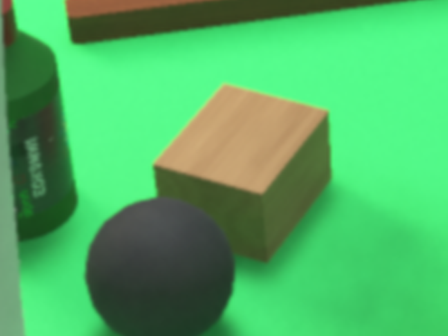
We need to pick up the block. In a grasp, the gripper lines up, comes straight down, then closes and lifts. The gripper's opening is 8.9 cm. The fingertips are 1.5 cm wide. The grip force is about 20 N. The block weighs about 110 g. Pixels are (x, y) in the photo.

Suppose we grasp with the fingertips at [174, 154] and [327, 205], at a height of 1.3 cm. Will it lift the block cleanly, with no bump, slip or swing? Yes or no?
Yes
